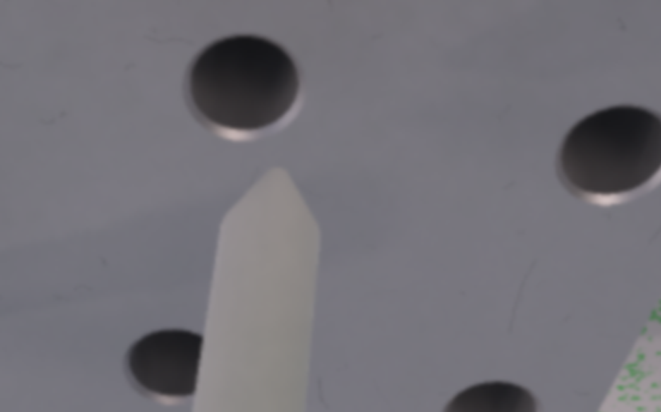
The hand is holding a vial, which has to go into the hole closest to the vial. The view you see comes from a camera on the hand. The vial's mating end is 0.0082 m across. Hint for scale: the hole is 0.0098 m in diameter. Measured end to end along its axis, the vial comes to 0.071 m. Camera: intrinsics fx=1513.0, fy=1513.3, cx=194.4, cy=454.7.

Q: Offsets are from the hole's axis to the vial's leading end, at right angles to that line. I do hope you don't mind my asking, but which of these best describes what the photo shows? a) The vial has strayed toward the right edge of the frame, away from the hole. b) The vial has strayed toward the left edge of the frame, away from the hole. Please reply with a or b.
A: a
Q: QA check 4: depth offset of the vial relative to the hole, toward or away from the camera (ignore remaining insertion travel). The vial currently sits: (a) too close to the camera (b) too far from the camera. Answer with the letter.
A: b
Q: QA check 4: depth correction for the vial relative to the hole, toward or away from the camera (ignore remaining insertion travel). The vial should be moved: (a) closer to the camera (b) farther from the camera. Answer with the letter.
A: a
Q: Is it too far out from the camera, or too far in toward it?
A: Too far out from the camera, 1 mm.
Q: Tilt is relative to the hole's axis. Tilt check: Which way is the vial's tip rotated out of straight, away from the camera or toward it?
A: The tip is rotated 4° toward the camera.
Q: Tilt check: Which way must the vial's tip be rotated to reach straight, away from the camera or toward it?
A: The tip must be rotated 4° away from the camera.
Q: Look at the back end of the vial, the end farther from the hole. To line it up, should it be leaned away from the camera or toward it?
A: Toward it
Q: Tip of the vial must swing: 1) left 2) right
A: 1
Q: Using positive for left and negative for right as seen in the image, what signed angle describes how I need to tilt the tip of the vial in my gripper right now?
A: 5°
